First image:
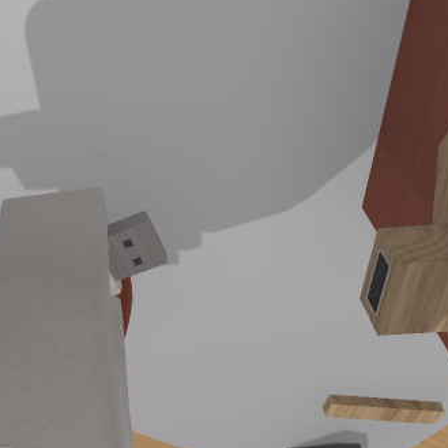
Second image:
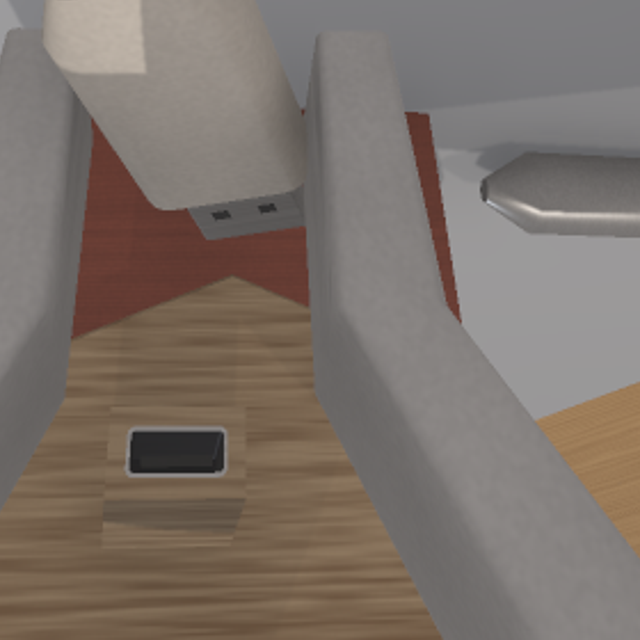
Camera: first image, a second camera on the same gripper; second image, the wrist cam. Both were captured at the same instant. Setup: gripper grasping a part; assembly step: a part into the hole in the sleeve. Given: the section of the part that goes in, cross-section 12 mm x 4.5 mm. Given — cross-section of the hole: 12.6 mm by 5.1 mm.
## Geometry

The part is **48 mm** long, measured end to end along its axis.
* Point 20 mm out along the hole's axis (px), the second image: [186, 397]
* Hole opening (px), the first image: [377, 282]
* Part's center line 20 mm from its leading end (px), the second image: [209, 128]
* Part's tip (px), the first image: [157, 236]
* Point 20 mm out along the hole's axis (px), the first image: [275, 289]
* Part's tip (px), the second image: [256, 215]
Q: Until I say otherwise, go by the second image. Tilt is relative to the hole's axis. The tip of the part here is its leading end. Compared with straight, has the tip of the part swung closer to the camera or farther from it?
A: farther
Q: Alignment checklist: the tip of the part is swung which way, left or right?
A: right
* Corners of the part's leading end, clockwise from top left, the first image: [145, 209], [166, 250], [168, 263], [147, 221]
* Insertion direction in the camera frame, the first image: [1.00, -0.07, -0.06]
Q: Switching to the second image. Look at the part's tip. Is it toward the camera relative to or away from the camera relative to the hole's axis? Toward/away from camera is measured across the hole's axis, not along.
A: Away
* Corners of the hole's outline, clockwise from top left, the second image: [131, 431], [223, 430], [223, 472], [128, 473]
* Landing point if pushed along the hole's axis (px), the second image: [223, 357]
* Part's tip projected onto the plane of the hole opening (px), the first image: [363, 222]
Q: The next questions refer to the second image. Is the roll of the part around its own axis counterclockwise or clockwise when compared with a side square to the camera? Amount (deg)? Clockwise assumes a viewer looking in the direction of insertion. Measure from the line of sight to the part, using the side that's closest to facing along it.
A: Clockwise, 25°
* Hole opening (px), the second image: [177, 451]
